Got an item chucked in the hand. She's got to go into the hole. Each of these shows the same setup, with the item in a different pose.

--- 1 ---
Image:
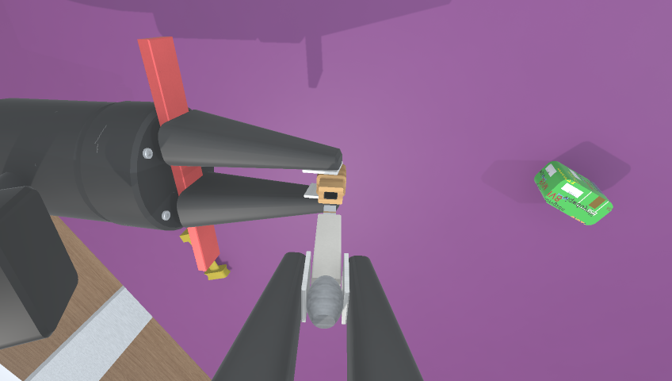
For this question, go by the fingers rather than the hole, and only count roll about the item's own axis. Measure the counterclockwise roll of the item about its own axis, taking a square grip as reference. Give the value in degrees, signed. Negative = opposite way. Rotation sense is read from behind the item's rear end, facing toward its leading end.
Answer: 0
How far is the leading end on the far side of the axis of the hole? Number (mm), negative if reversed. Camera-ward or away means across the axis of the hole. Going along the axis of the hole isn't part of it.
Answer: 0
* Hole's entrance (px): (330, 195)
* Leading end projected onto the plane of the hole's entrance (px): (330, 195)
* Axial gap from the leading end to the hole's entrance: 11 mm

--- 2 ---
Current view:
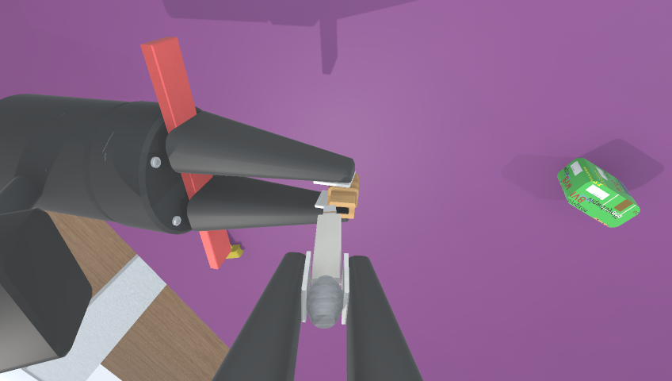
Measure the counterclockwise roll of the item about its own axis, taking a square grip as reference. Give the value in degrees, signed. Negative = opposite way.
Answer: +7
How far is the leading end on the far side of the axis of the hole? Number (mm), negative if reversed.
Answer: -3
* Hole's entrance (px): (341, 210)
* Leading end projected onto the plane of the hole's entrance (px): (330, 203)
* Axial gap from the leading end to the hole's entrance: 3 mm

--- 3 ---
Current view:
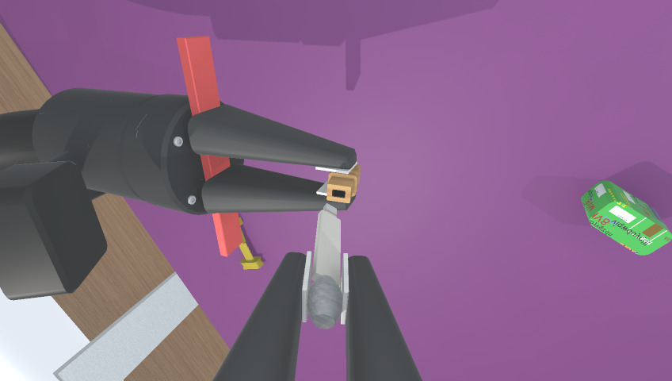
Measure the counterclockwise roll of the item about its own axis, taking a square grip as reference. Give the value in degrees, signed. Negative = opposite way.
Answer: -30
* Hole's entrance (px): (338, 193)
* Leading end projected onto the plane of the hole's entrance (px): (336, 193)
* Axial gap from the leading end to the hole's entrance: 14 mm

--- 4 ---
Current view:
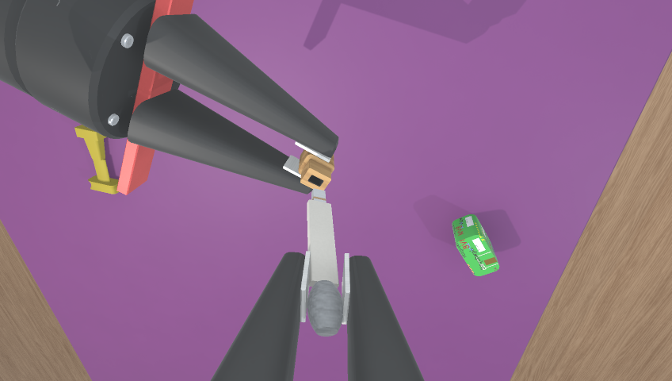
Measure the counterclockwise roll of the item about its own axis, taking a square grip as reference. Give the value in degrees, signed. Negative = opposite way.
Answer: -17
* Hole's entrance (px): (315, 180)
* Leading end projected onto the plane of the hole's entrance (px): (318, 180)
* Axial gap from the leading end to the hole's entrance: 8 mm

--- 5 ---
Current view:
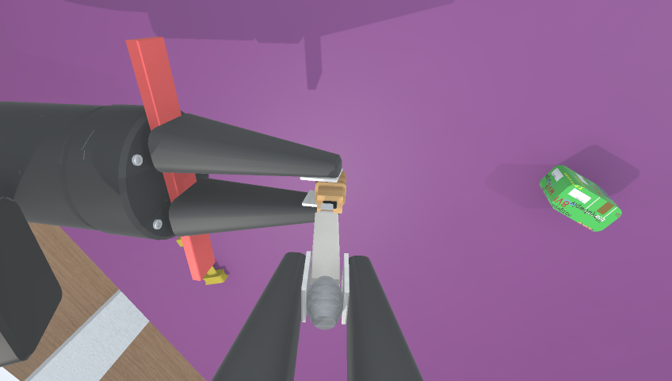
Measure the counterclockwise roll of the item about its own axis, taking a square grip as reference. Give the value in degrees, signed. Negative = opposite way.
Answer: -2
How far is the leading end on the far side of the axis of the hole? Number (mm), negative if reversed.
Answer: 0
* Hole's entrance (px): (329, 204)
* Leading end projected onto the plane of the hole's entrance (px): (326, 203)
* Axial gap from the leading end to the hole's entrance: 2 mm

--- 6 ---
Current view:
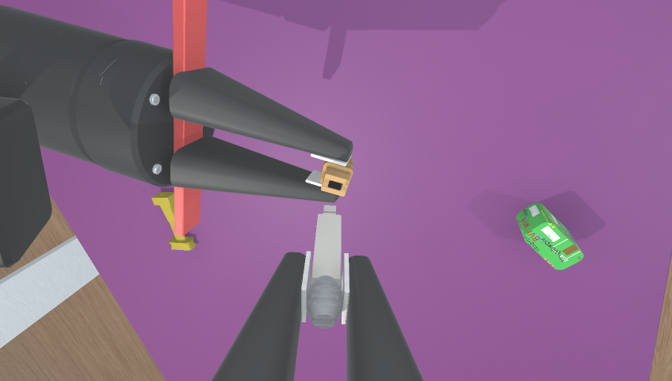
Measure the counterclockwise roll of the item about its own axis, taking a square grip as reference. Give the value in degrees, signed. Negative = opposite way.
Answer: 0
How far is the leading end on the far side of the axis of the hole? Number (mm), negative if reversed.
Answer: +6
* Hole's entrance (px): (335, 185)
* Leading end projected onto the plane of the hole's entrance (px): (331, 196)
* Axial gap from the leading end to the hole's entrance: 10 mm

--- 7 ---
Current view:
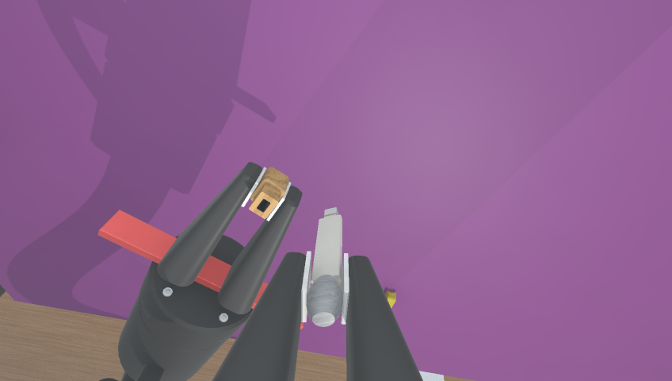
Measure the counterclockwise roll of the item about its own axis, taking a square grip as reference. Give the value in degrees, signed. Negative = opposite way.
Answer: +18
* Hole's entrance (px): (263, 205)
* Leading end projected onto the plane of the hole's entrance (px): (331, 209)
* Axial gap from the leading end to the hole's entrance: 1 mm

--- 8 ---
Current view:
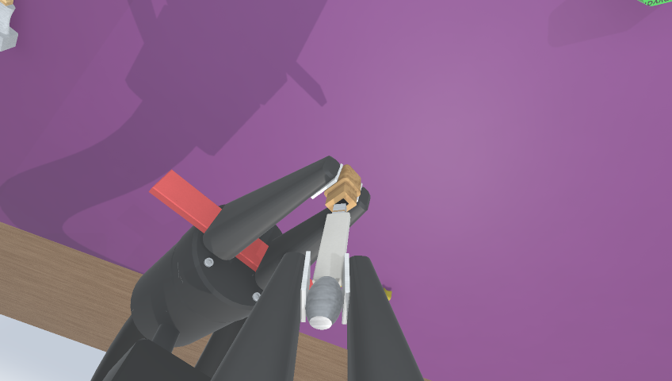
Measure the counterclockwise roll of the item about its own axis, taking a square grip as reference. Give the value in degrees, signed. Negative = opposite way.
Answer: +13
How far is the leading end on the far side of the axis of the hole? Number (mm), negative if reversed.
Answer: 0
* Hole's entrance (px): (340, 204)
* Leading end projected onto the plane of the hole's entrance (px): (340, 204)
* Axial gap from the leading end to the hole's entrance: 1 mm
